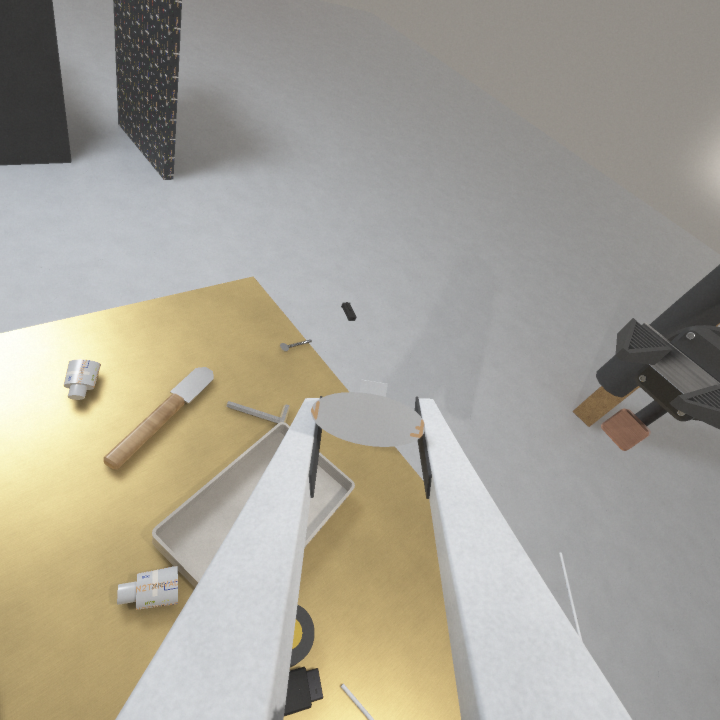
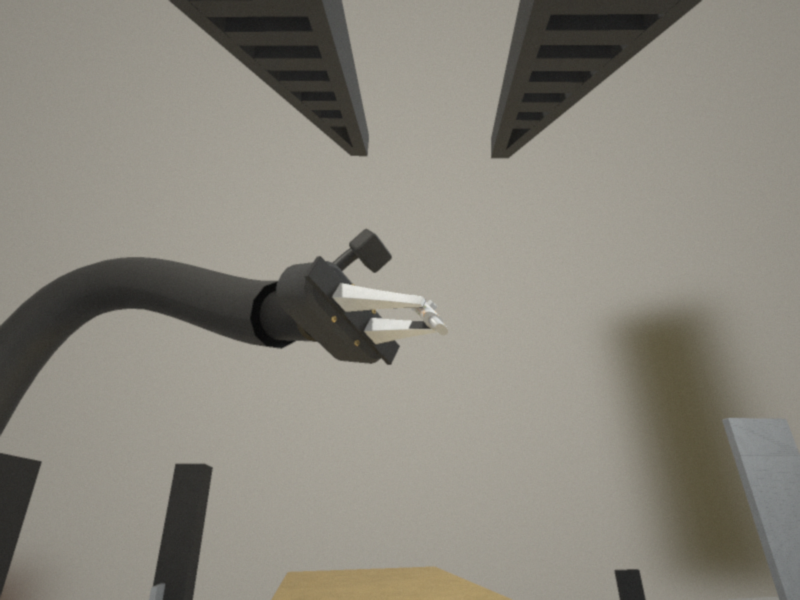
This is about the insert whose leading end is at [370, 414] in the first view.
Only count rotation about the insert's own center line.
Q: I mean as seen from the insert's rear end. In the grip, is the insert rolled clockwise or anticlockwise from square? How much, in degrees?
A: Clockwise, 9 degrees
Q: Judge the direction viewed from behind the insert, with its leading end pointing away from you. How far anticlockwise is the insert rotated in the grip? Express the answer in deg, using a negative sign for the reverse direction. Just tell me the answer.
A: -9
